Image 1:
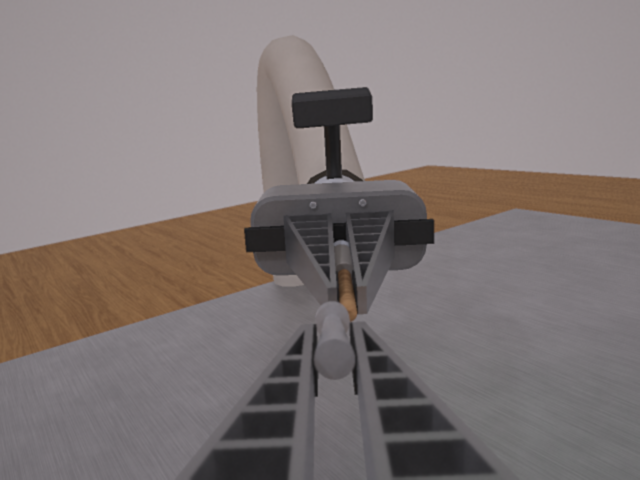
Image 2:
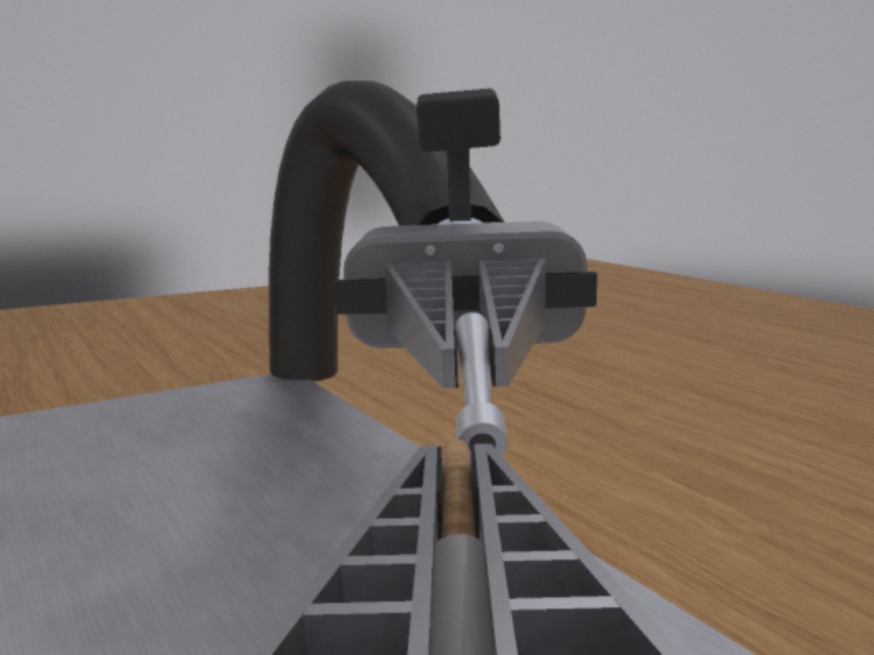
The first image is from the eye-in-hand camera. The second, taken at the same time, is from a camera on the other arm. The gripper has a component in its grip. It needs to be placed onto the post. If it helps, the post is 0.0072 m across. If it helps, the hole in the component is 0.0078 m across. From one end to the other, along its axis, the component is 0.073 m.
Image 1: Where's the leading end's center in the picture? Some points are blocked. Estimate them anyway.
(332, 317)
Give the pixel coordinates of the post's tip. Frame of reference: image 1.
(349, 315)
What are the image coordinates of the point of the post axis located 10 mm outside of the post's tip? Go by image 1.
(350, 324)
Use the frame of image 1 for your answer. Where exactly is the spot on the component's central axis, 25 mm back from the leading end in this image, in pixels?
(332, 328)
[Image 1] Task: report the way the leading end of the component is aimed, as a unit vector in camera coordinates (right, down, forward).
[0.01, -0.04, 1.00]
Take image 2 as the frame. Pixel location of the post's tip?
(456, 449)
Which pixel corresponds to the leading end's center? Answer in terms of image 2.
(482, 444)
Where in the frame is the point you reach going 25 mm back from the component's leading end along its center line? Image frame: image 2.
(478, 397)
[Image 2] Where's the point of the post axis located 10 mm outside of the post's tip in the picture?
(455, 435)
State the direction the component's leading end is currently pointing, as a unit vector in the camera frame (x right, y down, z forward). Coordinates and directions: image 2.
[0.00, 0.46, -0.89]
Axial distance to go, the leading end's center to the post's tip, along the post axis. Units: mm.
2.1 mm
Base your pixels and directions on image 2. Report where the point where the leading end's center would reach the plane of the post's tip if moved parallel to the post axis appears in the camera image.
(482, 447)
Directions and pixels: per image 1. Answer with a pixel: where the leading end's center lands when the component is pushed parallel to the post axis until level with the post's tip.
(332, 315)
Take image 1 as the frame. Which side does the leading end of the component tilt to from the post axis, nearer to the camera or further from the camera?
Further
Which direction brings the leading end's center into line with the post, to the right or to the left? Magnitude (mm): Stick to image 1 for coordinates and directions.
7.4 mm right
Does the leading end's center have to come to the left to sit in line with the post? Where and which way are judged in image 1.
No
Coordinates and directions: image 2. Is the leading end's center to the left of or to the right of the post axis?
Right
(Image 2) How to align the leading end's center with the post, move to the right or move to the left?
Left
